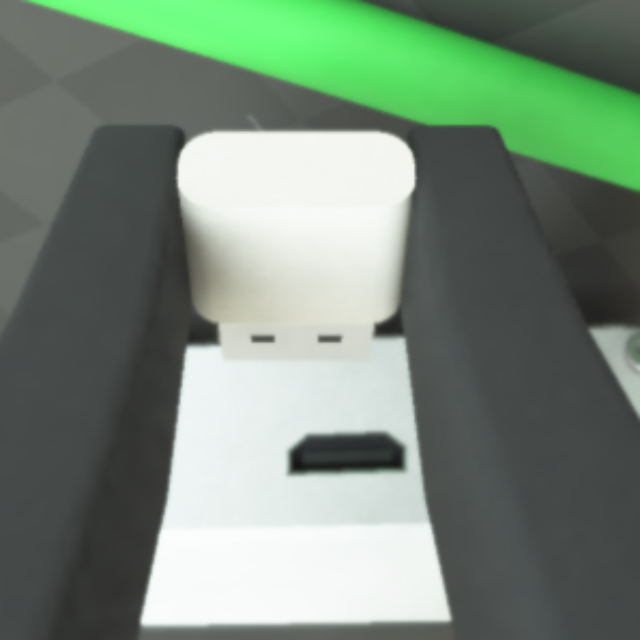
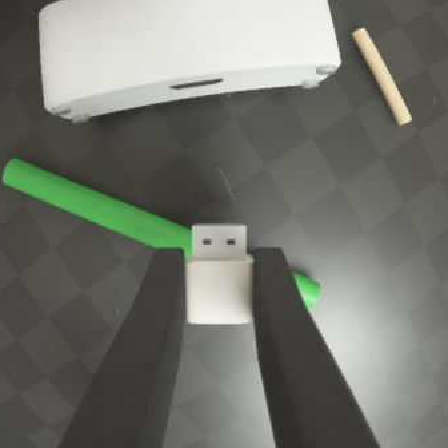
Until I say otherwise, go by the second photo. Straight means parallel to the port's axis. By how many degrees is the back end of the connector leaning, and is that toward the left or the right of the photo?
8°, toward the left.
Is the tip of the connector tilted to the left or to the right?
The tip is tilted to the right.
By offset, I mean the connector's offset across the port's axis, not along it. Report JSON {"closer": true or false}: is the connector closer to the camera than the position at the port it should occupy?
{"closer": true}
